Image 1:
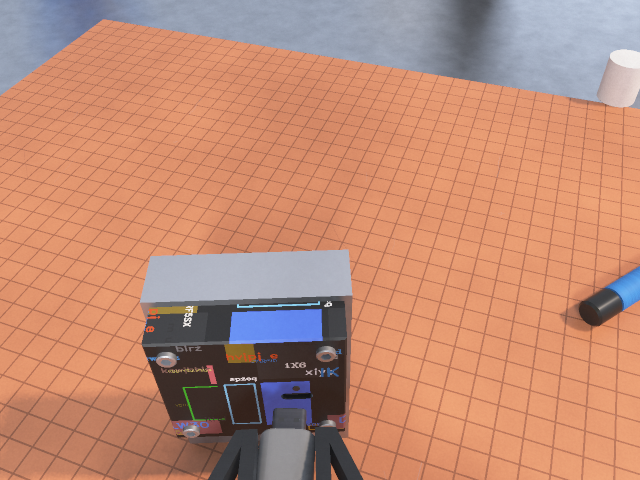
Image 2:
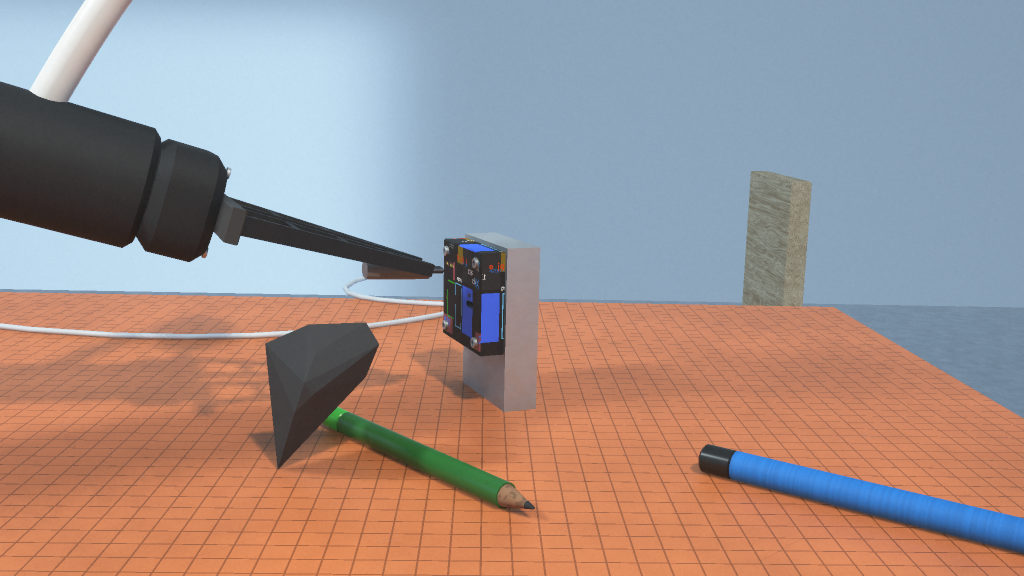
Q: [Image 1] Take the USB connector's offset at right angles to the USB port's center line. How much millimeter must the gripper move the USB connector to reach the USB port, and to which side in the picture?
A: 2 mm to the right
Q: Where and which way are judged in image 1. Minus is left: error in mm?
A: -2 mm
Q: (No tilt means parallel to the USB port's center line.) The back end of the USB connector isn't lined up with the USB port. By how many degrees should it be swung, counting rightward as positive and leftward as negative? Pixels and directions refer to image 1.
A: +3.5°
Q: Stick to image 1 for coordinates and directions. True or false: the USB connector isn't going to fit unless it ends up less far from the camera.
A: False
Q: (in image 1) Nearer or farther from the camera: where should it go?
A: farther
